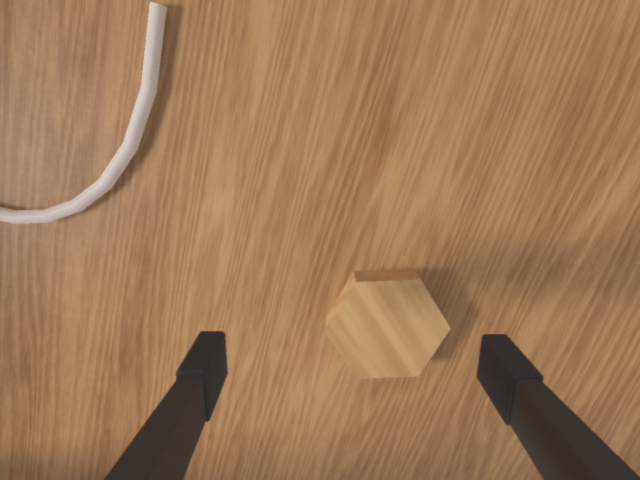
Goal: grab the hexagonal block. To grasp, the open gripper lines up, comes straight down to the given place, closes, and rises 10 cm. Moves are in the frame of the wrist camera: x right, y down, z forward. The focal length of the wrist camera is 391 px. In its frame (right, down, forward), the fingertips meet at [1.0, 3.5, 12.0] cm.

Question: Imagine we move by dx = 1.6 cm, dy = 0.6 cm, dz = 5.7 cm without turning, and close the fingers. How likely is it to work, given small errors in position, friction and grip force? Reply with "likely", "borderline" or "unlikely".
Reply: likely

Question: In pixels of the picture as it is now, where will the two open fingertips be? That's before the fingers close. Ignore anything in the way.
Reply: [293, 329] and [463, 331]

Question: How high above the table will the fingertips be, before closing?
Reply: 0.7 cm

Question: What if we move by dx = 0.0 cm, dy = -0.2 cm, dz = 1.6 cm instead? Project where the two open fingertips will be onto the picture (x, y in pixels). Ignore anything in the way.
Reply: [237, 335] and [459, 338]

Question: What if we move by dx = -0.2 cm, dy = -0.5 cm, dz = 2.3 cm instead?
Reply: [236, 320] and [446, 322]

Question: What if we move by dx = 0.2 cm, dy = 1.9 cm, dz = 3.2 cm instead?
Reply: [251, 378] and [450, 381]

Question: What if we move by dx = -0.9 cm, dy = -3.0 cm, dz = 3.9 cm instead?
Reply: [227, 250] and [416, 252]
